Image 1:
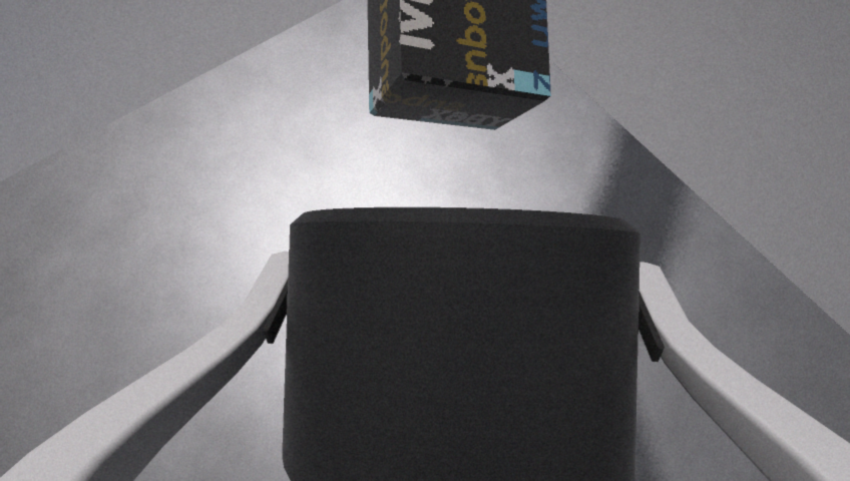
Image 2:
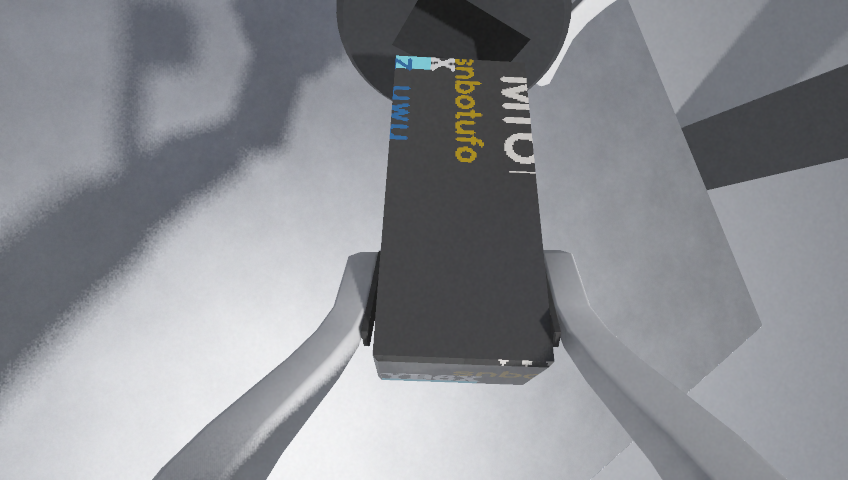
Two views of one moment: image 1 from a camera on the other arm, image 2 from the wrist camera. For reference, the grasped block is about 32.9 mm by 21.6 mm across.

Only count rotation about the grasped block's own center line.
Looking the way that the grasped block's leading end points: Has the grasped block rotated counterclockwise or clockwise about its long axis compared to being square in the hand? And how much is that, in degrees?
Clockwise, 7°
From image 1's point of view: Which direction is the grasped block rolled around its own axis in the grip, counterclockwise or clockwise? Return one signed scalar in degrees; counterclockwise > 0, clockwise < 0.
+7
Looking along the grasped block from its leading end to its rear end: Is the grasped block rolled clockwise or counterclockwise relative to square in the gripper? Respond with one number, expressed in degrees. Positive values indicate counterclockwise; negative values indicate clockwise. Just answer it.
+7
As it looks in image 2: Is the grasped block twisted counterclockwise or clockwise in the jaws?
Clockwise
